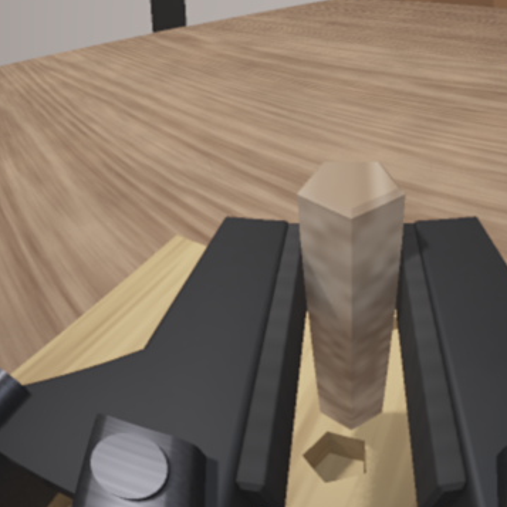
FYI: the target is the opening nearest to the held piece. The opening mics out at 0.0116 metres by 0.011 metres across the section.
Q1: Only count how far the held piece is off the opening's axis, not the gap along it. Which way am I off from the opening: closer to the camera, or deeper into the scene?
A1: Deeper into the scene.
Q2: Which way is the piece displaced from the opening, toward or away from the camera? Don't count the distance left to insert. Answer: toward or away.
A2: away
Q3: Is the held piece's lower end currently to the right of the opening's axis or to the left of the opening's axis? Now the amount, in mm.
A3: right, 2.7 mm
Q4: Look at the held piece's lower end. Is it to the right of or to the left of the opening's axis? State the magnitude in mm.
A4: right, 2.7 mm
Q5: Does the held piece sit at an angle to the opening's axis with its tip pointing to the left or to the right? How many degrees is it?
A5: 0 deg
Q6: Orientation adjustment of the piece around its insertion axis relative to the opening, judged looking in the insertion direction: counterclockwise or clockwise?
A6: clockwise
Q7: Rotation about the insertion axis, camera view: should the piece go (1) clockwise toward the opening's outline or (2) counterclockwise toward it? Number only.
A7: 1
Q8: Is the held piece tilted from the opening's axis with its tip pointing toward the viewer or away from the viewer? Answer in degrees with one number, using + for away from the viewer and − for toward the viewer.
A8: 0
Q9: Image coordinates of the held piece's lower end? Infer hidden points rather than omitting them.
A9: [351, 406]
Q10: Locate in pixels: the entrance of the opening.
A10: [336, 456]
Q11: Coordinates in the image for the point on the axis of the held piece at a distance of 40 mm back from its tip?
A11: [351, 243]
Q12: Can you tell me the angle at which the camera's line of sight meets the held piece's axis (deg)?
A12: 25 deg
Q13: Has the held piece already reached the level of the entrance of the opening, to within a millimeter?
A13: no
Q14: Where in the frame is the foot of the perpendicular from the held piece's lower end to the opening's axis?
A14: [335, 437]
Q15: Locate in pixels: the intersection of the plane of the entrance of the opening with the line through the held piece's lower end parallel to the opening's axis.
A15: [351, 429]
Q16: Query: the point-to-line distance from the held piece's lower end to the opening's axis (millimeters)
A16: 6.8 mm
